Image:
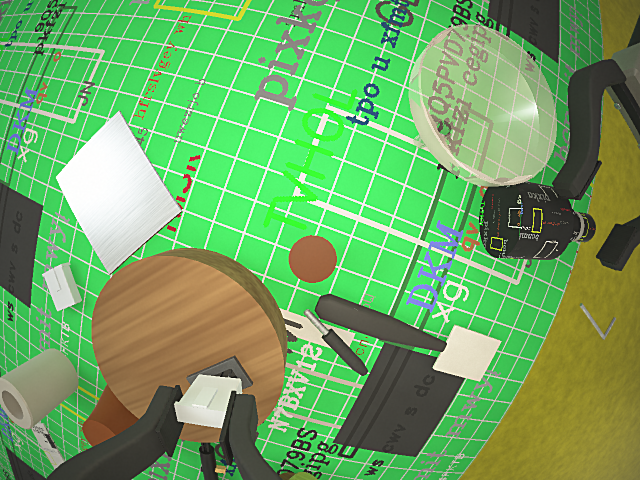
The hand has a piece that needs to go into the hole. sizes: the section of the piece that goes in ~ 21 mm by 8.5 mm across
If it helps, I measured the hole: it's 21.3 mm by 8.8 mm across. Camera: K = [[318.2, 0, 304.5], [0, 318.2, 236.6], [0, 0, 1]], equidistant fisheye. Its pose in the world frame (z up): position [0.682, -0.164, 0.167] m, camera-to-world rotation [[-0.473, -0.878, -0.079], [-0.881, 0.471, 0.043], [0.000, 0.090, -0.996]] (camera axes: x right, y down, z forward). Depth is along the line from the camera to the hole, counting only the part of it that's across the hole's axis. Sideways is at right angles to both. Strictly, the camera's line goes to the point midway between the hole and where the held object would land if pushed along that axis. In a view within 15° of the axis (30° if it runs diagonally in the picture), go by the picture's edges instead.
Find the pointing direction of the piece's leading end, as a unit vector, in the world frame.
[-0.02, -0.04, -1.00]
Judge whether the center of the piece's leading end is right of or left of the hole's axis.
right
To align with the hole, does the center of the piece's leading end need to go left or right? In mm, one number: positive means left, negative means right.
+1.1
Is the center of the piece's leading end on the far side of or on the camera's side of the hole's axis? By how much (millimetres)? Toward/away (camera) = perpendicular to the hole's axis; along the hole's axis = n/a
4.1 mm to the camera's side
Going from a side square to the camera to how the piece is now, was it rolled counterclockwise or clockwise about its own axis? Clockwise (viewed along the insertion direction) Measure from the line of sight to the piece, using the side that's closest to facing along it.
counterclockwise
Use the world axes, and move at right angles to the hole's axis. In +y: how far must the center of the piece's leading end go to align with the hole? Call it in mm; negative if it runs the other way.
+4.0
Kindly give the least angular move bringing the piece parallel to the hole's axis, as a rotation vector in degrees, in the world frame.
[3, -1, 0]
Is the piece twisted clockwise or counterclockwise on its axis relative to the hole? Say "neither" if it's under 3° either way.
clockwise
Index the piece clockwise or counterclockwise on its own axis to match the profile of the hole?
counterclockwise
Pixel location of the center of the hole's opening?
(218, 382)
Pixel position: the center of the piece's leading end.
(220, 383)
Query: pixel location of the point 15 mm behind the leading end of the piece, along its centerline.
(210, 401)
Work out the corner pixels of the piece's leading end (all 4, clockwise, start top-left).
(198, 373), (241, 378), (242, 393), (200, 388)
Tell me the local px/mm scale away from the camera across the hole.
1.6
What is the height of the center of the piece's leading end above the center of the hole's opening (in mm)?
5.9
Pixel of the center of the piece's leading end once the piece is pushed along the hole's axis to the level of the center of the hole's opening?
(223, 377)
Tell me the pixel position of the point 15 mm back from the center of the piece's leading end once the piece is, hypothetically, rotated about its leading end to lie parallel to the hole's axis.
(212, 401)
